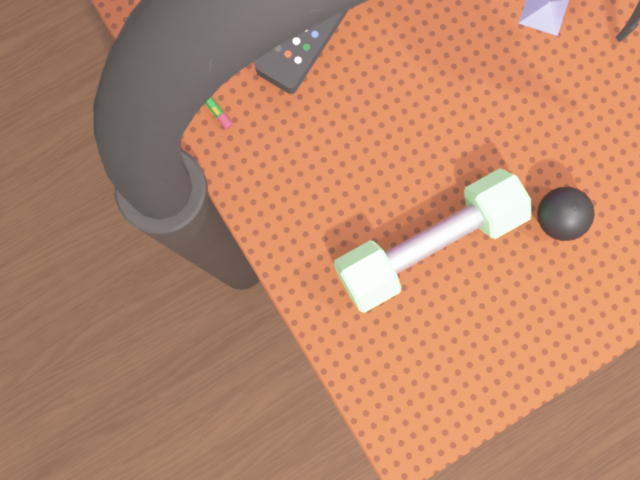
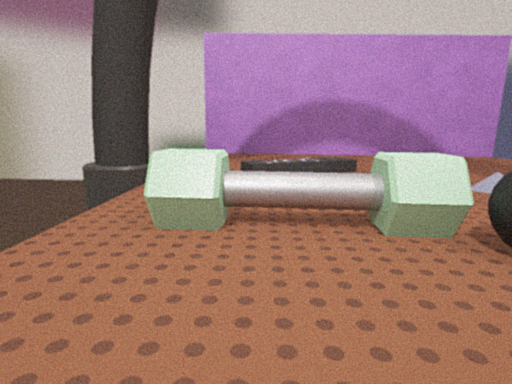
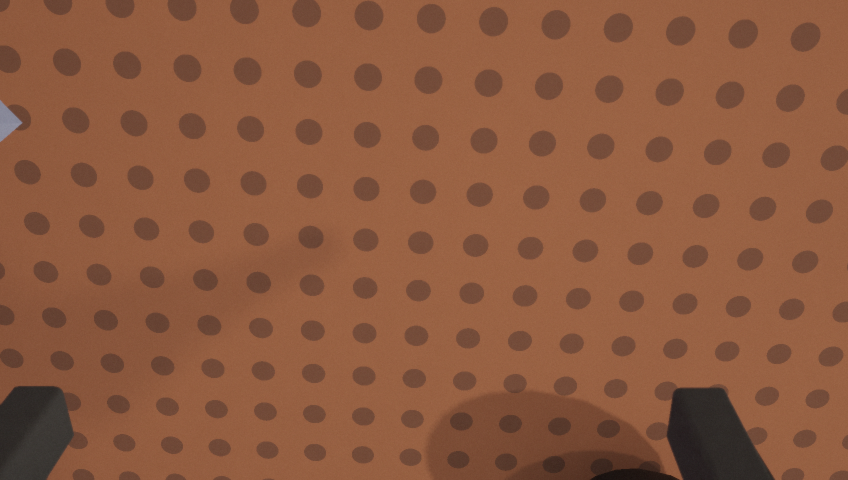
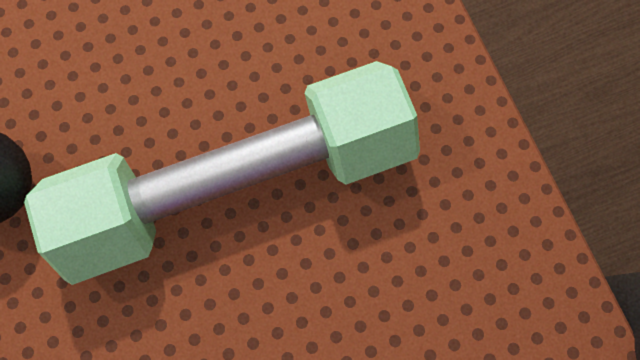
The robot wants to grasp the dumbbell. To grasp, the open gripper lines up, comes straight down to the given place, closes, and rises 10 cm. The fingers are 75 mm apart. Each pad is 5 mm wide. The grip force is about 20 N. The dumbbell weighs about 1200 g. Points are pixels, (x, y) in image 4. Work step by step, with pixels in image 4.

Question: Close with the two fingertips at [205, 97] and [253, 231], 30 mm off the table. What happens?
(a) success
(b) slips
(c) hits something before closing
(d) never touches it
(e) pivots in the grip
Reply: Way in: clear.
The fingers overlap it by 6 mm from their tips.
They meet a corner or a slope.
That's too steep for friction to hold.
Answer: b
